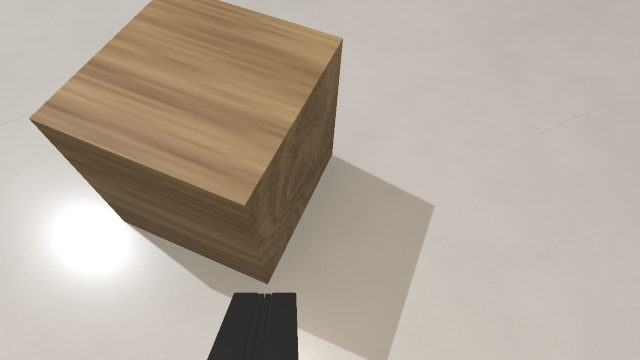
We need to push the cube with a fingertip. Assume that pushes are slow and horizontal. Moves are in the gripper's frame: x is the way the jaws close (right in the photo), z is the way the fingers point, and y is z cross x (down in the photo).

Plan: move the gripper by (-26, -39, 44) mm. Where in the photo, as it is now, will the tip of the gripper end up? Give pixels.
(193, 128)

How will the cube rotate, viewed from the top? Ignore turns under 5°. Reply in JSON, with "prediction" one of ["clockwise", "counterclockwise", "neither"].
{"prediction": "neither"}

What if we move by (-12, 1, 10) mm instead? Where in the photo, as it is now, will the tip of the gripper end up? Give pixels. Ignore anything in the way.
(224, 303)

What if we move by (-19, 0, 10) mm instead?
(195, 302)

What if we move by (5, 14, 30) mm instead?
(292, 302)

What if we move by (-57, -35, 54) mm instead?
(110, 133)

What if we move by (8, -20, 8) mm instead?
(300, 233)
